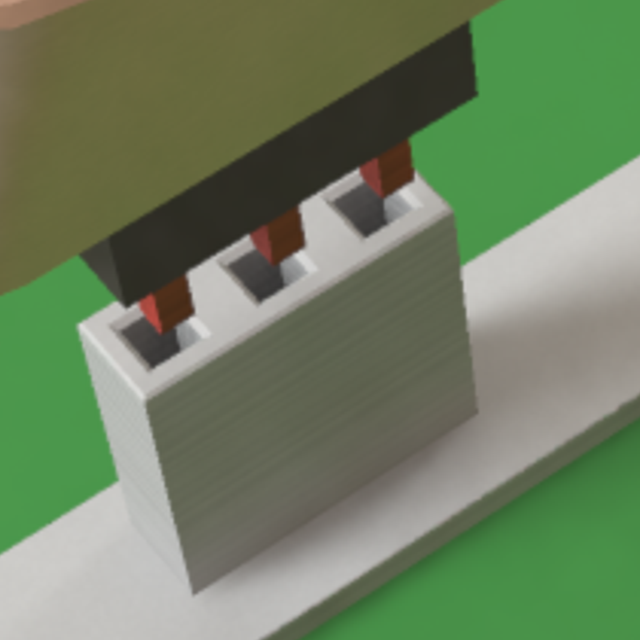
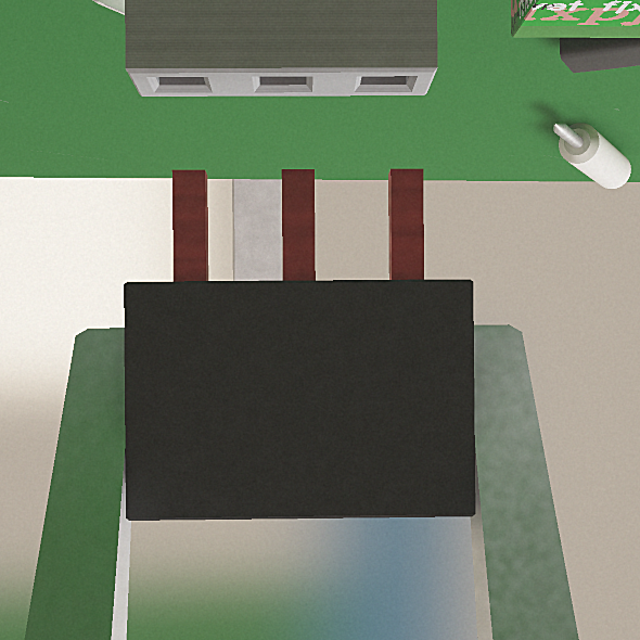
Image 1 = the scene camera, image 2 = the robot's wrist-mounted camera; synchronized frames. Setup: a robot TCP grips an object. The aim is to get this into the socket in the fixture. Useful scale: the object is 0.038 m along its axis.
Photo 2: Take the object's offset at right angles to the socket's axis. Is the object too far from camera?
No
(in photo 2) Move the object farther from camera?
Yes
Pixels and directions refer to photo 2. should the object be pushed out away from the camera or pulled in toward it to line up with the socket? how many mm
pushed out away from the camera, 6.7 mm
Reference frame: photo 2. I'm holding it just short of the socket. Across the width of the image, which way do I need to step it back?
To the left.
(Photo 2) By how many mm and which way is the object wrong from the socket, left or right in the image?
1.6 mm right
